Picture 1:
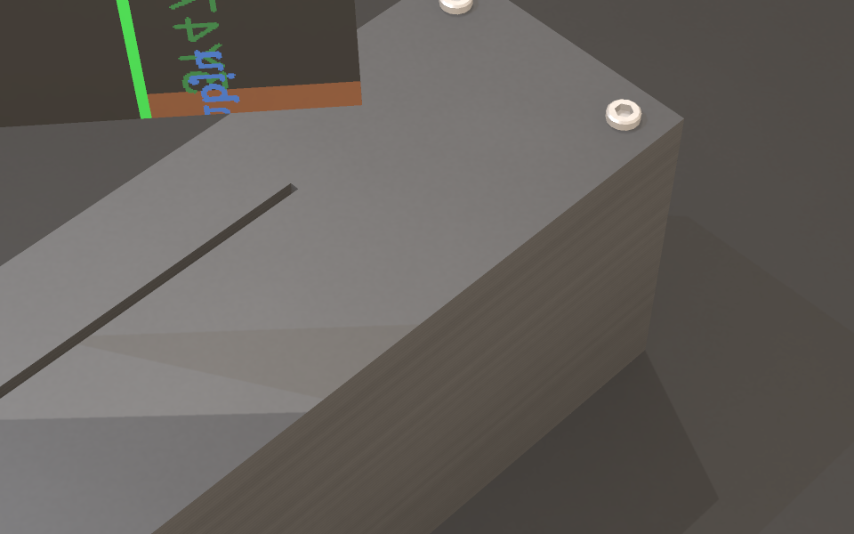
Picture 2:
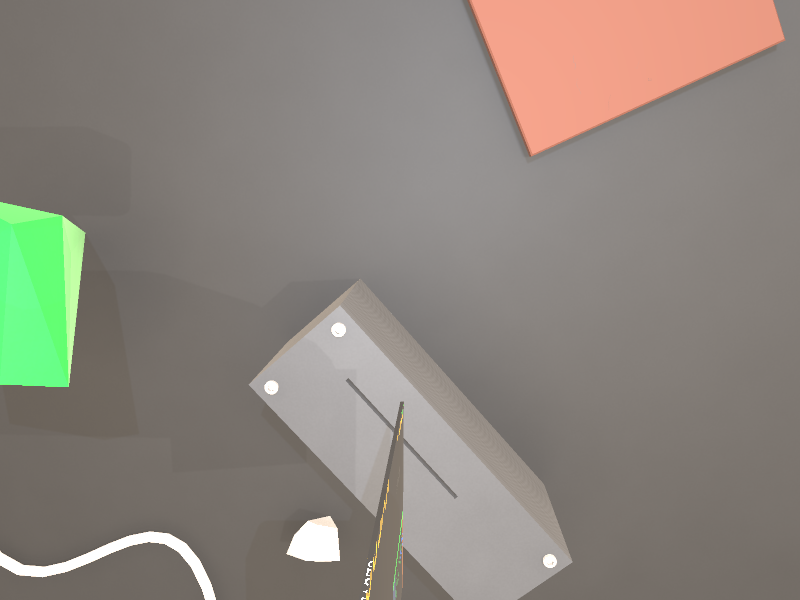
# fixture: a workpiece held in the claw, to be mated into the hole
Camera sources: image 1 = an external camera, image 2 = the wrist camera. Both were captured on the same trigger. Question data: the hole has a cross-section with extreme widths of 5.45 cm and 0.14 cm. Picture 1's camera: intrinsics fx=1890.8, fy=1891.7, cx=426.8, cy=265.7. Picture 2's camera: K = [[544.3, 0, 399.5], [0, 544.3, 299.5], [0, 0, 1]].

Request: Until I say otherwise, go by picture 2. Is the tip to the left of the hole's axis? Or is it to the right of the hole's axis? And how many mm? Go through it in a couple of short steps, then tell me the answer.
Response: Tip at (401, 495), hole at (402, 439)
Gap along the axis ≈ 29.9 mm
Pushed straight in, it lands at (406, 443)
Its miss has a component of 4.5 px to the right
Scale that way ≈ 3.06 px/mm
Offset = 4.5 / 3.06 = 1.5 mm
Final answer: Right, 1.5 mm
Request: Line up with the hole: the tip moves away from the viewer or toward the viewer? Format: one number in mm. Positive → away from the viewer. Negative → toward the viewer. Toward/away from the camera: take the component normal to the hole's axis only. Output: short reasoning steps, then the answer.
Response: Picture 2: tip at (401, 495), hole at (402, 439)
Picture 1: tip at (103, 119), hole at (121, 307)
Let g be the gap along the axis, d the offset away from picture 2's camera, and s the offset to the right in picture 2
s ≈ 1.5 mm
In picture 2 it looks 14.6 mm out along the axis: 0.45 g + 0.89 d - 0.01 s = 14.6
In picture 1 it looks 19.7 mm out along the axis: 0.63 g - 0.21 d + 0.75 s = 19.7
Solving: g = 29.9 mm, d = 1.3 mm
Final answer: -1.3
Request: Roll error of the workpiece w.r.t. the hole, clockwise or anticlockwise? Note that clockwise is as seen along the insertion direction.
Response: Clockwise
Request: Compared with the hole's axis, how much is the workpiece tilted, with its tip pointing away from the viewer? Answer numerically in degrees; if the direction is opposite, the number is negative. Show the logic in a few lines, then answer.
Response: If it were straight, the workpiece would be seen about 32° from end-on
It's seen about 30° from end-on
Its rear end leans 32 - 30 = 2° toward the viewer, so its tip points away from the viewer
Final answer: 2
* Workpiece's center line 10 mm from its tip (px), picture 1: (88, 51)
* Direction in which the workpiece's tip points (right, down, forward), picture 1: [0.02, 0.62, 0.78]
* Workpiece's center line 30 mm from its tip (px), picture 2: (391, 566)
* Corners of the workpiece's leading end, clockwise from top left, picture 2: (400, 406), (403, 406), (402, 578), (399, 578)
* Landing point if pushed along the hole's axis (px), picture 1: (134, 298)
